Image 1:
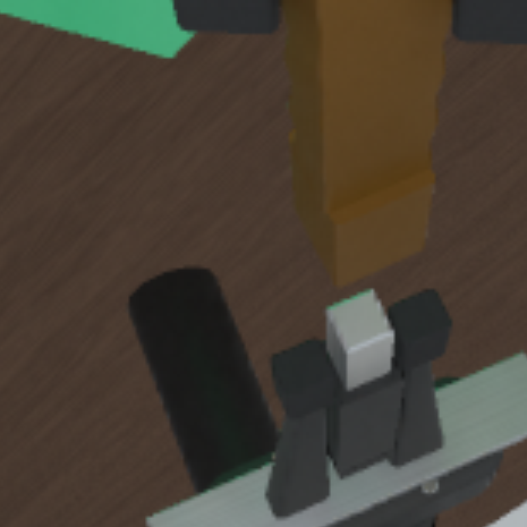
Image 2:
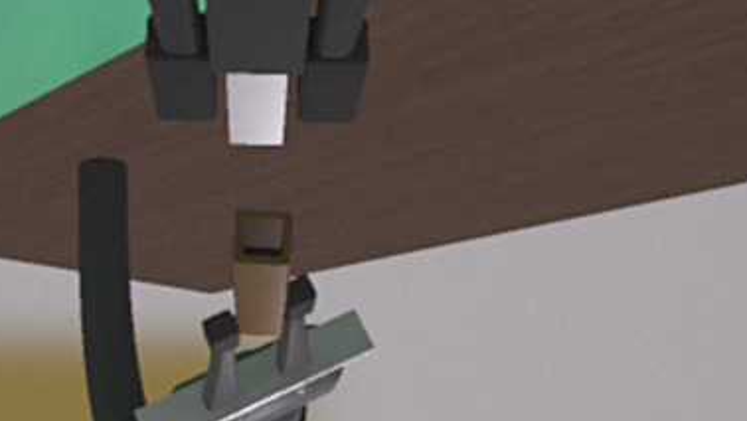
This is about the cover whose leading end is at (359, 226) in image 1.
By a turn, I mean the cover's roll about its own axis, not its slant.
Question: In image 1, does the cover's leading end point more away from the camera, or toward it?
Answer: Away

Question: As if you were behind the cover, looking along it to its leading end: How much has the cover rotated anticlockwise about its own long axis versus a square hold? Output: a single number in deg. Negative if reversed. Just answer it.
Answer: 28
